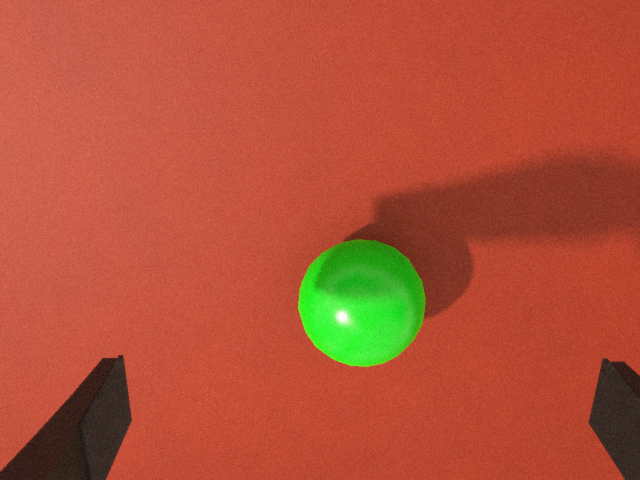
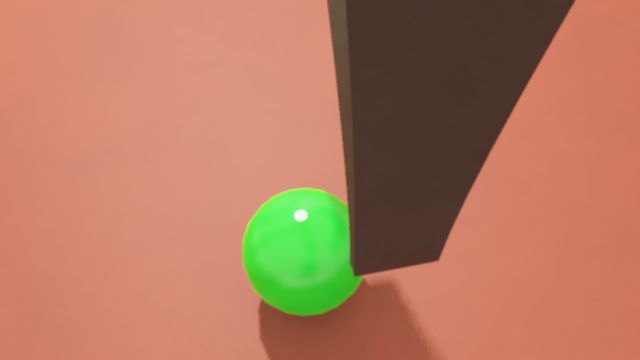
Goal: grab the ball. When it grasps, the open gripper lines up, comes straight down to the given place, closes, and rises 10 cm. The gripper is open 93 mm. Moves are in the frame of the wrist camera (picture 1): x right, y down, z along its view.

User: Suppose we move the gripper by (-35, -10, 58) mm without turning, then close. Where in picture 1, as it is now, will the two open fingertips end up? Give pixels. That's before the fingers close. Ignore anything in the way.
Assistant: (72, 305) and (385, 307)

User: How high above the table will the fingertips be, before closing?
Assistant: 22 mm

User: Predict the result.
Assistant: A finger hits the ball on the way in.

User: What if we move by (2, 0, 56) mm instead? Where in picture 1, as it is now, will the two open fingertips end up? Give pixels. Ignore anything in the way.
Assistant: (195, 340) and (512, 342)
